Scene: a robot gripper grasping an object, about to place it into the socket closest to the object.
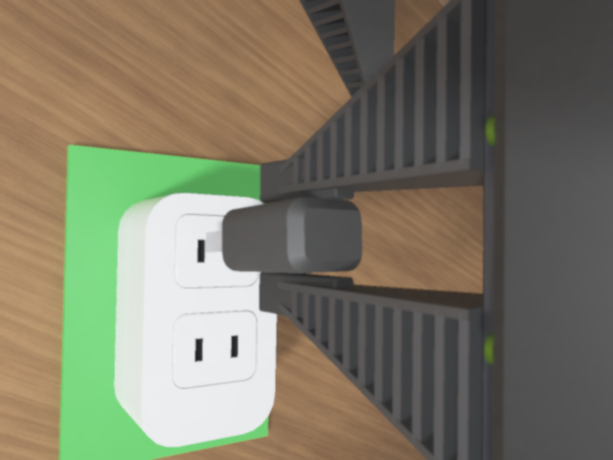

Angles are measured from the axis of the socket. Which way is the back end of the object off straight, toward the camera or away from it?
Away from the camera, by 5°.

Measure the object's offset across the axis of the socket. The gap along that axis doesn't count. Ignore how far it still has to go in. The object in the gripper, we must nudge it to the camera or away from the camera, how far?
Away from the camera, 1.1 mm.

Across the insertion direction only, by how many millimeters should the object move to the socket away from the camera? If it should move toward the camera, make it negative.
+1.1 mm

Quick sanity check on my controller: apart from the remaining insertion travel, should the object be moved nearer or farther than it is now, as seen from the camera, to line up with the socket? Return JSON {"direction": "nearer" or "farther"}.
{"direction": "farther"}

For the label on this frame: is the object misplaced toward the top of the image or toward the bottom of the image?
Top

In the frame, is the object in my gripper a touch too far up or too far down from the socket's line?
up

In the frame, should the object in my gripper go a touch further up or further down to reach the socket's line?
down

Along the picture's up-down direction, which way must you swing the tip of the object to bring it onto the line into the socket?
Upward

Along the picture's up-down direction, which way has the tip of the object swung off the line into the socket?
Downward

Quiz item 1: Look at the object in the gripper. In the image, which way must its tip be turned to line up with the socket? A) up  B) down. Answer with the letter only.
A
